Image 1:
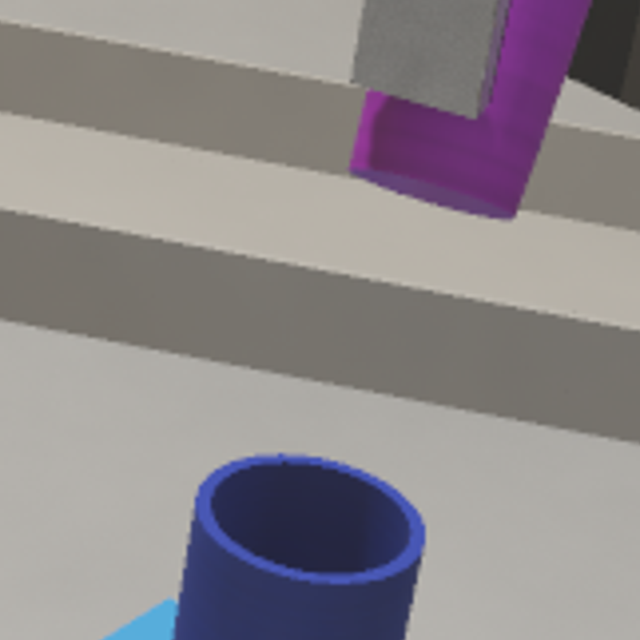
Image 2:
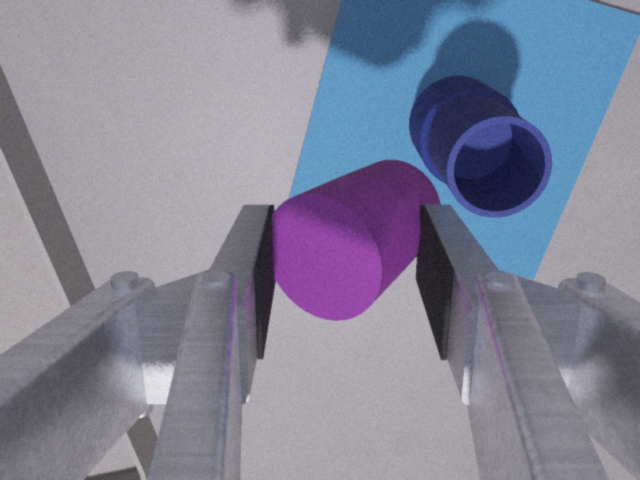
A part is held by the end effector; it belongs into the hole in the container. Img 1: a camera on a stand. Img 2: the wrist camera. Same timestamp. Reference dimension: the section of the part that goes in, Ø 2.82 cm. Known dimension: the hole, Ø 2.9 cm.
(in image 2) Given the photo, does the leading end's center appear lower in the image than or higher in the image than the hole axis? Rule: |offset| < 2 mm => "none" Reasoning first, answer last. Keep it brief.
Leading end at (395, 206), hole at (499, 168)
Gap along the axis ≈ 37.0 mm
Pushed straight in, it lands at (383, 169)
Its miss has a component of 1.4 px toward the bottom of the picture
Scale that way ≈ 3.04 px/mm
Offset = 1.4 / 3.04 = 0.5 mm
Answer: none

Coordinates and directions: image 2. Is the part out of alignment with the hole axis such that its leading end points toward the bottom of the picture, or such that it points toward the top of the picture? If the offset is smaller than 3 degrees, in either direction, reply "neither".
neither

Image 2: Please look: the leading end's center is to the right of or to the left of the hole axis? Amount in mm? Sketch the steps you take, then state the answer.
Leading end at (395, 206), hole at (499, 168)
Gap along the axis ≈ 37.0 mm
Pushed straight in, it lands at (383, 169)
Its miss has a component of 115.9 px to the left
Scale that way ≈ 3.13 px/mm
Offset = 115.9 / 3.13 = 37.0 mm
Answer: 37.0 mm left

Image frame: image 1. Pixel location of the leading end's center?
(431, 194)

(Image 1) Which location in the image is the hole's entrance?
(310, 516)

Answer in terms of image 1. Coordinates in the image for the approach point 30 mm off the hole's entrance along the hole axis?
(345, 333)

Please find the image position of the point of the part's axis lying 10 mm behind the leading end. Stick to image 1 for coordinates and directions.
(450, 130)

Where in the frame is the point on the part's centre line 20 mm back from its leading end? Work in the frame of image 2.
(359, 231)

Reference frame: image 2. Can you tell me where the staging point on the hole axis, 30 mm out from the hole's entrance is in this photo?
(527, 197)

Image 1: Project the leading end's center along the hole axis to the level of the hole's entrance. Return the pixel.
(388, 407)

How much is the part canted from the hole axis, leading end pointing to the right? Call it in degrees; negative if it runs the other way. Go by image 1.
-6
